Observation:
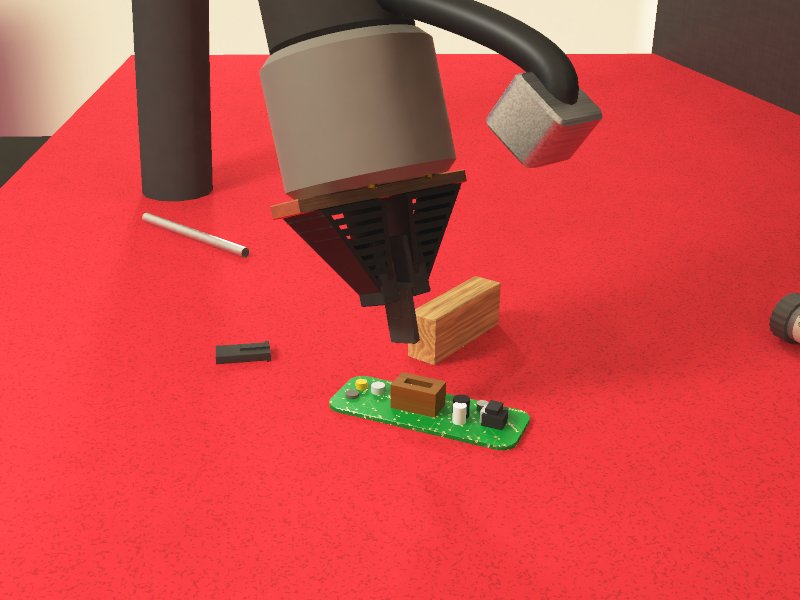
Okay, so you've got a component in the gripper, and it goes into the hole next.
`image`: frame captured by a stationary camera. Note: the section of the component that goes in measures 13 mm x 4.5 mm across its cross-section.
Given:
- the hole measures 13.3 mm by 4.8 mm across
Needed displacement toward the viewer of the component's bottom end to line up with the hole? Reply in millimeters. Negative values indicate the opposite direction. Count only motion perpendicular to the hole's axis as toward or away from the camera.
2.0
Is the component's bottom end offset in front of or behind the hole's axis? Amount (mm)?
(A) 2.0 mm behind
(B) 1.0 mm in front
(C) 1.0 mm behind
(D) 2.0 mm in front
A
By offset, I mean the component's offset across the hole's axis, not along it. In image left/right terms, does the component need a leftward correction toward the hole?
No
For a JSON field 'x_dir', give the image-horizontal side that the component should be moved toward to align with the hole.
right
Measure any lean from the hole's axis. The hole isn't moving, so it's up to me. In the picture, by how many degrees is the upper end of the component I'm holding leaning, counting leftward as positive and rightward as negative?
10°
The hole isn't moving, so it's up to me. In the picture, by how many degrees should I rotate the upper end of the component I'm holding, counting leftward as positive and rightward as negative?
-10°
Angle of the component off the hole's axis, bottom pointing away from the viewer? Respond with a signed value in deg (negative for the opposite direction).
-5
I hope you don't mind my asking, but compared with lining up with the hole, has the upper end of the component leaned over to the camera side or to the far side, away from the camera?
Far side
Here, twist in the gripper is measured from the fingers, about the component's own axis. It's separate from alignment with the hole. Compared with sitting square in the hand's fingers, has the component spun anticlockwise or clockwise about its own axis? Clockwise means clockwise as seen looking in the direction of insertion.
anticlockwise
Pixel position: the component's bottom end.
(405, 341)
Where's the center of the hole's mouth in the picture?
(418, 383)
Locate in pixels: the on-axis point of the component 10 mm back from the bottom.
(402, 321)
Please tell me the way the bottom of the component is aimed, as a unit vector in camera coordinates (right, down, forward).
[0.15, 0.94, 0.32]
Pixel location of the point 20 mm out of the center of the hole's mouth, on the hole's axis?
(419, 344)
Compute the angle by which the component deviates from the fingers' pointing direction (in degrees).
13
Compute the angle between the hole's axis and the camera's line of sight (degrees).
61
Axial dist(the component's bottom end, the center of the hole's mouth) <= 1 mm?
no
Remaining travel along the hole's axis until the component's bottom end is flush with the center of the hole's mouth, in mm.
20.1 mm
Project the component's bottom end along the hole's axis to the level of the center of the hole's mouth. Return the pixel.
(404, 380)
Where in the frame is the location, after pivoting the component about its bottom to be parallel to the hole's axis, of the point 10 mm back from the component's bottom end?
(405, 321)
